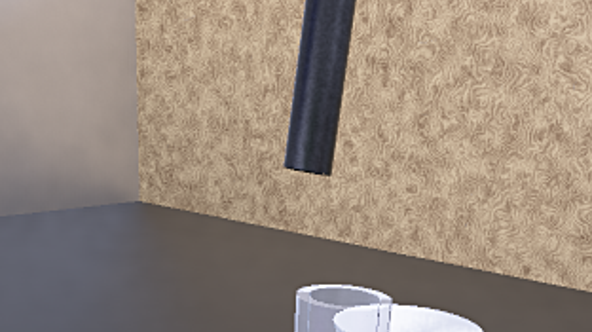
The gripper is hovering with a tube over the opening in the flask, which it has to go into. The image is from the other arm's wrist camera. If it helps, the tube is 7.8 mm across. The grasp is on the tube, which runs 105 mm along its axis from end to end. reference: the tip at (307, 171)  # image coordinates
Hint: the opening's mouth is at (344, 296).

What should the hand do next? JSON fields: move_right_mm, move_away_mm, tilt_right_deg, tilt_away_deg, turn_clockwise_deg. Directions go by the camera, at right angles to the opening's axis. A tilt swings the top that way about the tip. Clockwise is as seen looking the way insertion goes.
{"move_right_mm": 7.3, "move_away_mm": -4.3, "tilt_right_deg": -5, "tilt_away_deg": -9, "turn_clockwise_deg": 0}
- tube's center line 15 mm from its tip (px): (320, 74)
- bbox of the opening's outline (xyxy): [308, 287, 380, 306]
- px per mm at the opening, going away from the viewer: 1.5
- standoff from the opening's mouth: 0.0190 m
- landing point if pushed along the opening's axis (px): (301, 286)
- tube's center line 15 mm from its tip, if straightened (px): (312, 71)
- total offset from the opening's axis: 0.0085 m
